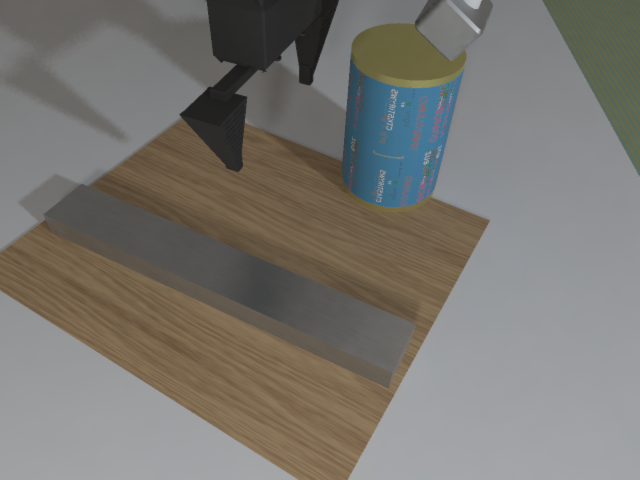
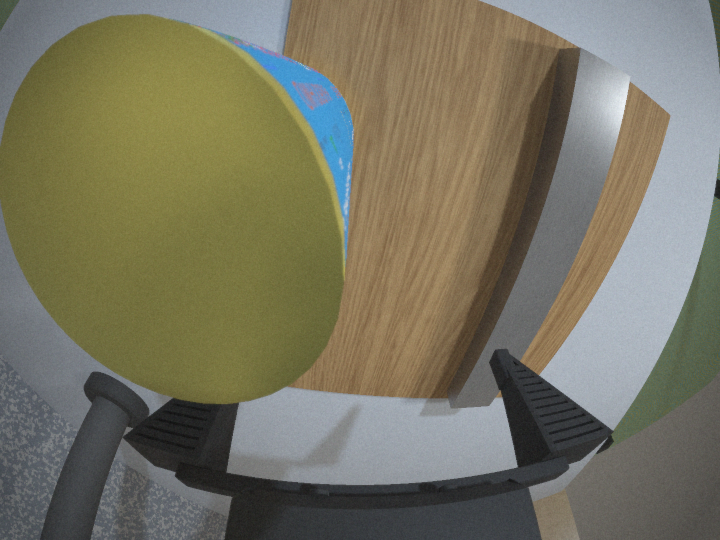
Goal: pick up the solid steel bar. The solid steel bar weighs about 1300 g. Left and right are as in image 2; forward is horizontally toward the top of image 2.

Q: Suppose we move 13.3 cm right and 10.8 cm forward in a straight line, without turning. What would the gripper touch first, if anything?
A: The can
